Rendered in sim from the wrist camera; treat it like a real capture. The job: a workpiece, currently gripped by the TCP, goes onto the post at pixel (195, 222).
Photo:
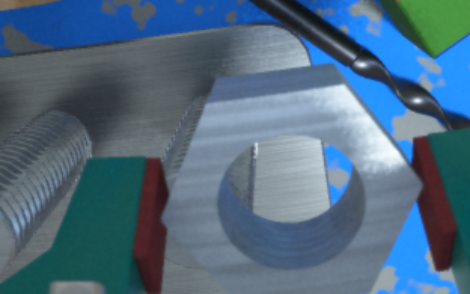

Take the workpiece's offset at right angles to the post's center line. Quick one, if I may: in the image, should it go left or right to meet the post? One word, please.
left

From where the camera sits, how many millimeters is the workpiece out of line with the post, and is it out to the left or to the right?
14.5 mm, to the right

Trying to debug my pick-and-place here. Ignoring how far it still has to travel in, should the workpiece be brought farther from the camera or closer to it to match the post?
Farther

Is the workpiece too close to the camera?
Yes.
